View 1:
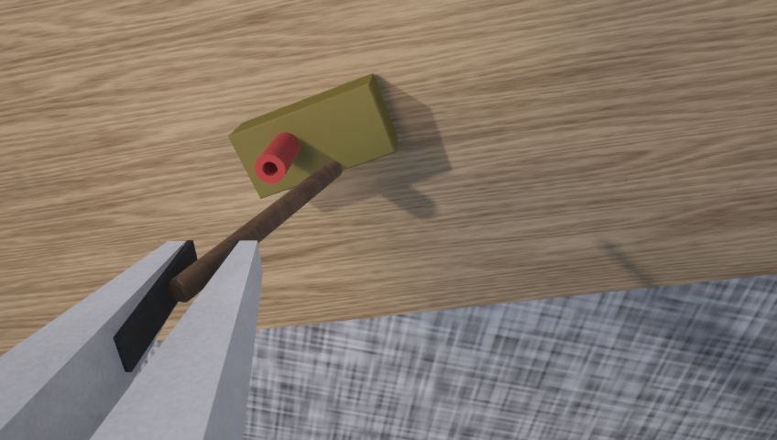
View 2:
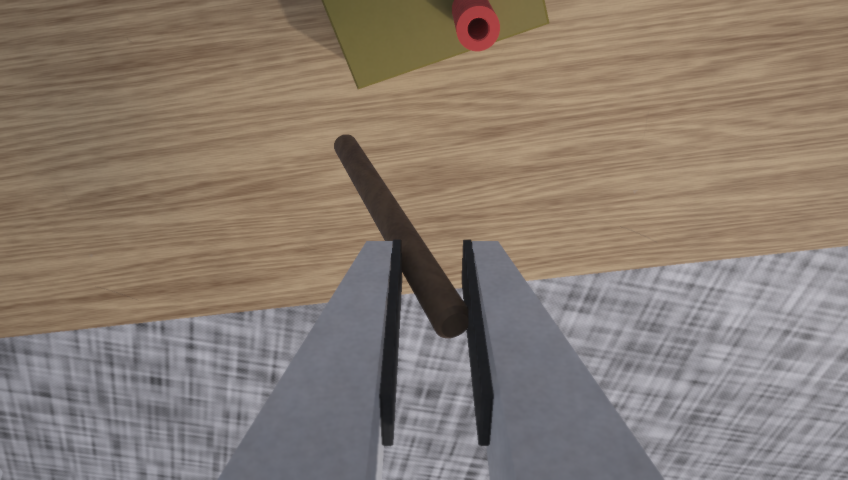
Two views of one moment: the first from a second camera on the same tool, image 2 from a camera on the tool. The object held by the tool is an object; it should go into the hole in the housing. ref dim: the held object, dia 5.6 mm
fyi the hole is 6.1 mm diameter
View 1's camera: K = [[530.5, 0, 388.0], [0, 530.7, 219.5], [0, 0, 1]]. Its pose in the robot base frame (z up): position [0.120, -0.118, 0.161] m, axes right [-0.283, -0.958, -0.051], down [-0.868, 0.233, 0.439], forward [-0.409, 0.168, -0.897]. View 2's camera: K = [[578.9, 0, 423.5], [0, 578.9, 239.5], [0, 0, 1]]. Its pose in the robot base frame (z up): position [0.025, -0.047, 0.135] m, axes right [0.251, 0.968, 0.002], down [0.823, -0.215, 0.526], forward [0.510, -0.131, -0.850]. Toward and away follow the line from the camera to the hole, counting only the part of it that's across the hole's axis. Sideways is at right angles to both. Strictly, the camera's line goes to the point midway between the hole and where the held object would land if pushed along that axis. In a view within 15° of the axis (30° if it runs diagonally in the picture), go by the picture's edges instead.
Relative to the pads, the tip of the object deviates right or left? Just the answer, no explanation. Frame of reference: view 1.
right

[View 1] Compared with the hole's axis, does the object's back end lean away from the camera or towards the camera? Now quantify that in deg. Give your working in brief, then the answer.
Tip at (335, 167)
50 mm back along its center line: (238, 243)
If it were straight, that would be at (304, 245)
The difference has a component of 36.0 px away from the camera
At about 3.72 px/mm, that's 36.0 / 3.72 = 9.7 mm
Its back end leans asin(9.7 / 50) = 11° that way, so its tip points towards the camera
Answer: away, 11 degrees

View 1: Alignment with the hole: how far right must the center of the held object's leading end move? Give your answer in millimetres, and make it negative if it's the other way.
-19.3

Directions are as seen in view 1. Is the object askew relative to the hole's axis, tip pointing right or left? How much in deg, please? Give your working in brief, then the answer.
Tip at (335, 167)
50 mm back along its center line: (238, 243)
If it were straight, that would be at (304, 245)
The difference has a component of 56.8 px left
At about 4.42 px/mm, that's 56.8 / 4.42 = 12.9 mm
Its back end leans asin(12.9 / 50) = 15° that way, so its tip points right
Answer: right, 15 degrees

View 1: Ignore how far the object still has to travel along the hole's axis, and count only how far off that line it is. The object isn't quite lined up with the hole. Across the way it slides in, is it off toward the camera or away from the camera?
toward
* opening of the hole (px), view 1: (269, 169)
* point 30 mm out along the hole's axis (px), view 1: (248, 199)
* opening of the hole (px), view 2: (478, 29)
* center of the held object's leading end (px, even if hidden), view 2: (344, 144)
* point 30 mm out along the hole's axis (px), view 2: (488, 55)
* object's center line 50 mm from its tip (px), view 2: (408, 249)
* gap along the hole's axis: 44.6 mm
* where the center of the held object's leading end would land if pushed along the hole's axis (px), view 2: (361, 87)
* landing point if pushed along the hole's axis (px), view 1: (351, 127)

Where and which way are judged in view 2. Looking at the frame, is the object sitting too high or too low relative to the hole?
Too low

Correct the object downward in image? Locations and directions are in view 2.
No

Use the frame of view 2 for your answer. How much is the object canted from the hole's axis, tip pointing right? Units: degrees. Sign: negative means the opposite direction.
-19

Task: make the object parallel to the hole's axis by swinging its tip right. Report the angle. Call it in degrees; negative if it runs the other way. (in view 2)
+19
